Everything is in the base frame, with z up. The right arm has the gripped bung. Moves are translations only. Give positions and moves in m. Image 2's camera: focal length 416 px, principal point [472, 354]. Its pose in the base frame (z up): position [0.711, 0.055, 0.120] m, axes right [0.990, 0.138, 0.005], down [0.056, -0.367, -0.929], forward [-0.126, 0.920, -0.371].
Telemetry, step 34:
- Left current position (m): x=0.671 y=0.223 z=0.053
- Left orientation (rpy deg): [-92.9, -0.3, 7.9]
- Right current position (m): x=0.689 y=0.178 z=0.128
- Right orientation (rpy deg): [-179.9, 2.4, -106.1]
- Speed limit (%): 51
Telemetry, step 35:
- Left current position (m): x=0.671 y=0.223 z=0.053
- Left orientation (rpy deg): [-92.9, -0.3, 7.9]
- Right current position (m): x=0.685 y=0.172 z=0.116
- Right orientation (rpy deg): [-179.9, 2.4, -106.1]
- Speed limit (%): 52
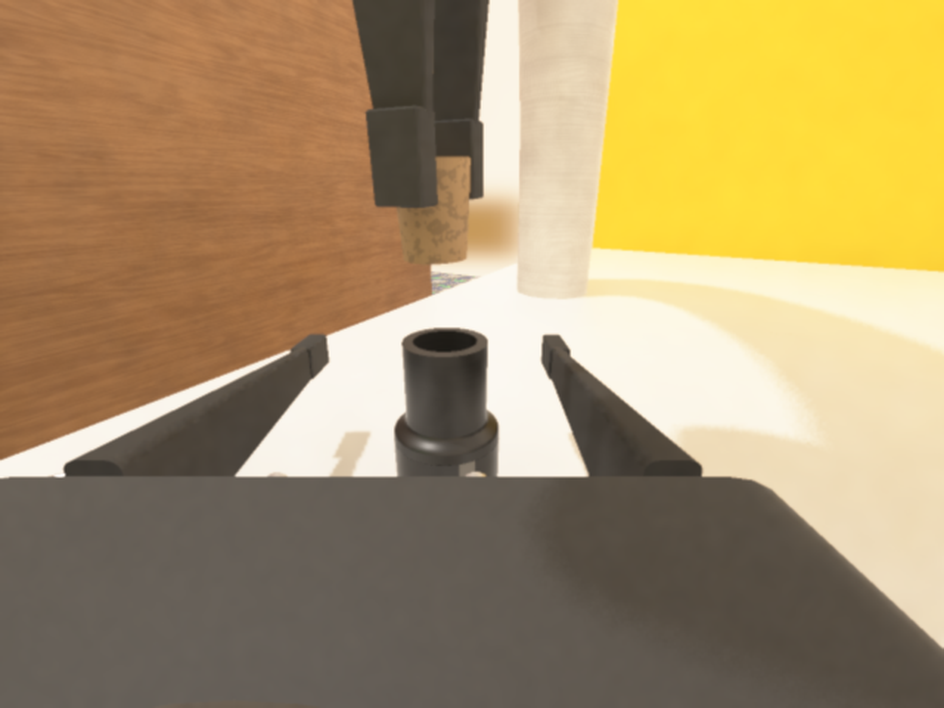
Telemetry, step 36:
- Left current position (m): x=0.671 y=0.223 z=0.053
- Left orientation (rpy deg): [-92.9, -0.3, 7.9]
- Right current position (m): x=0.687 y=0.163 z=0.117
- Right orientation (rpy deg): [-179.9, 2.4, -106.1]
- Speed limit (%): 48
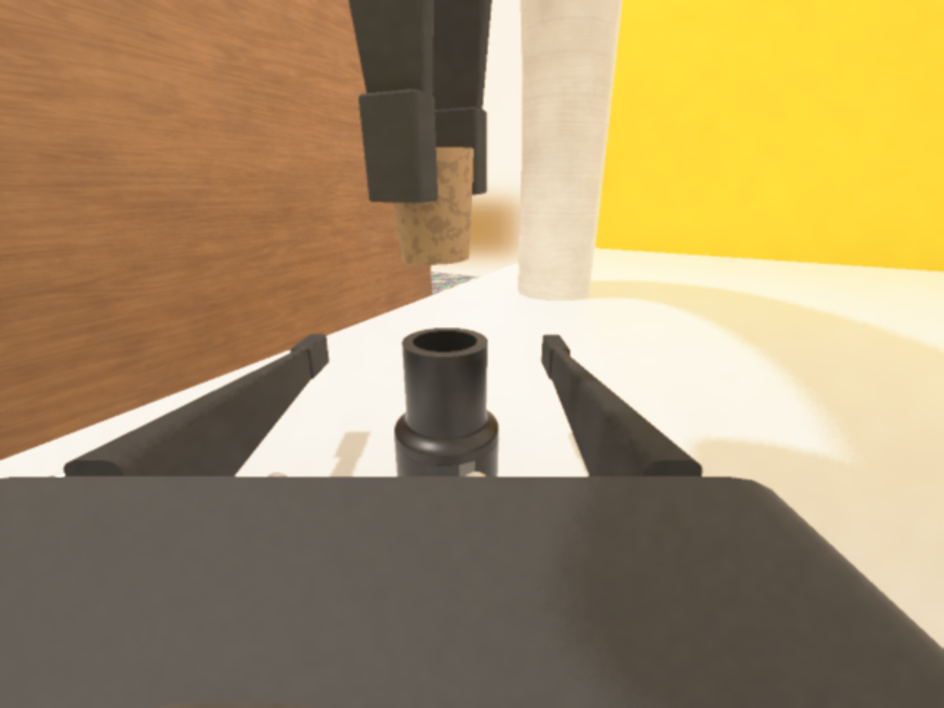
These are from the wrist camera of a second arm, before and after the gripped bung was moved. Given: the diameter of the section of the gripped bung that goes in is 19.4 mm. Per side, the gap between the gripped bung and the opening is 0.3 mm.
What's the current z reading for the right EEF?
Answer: 0.117 m
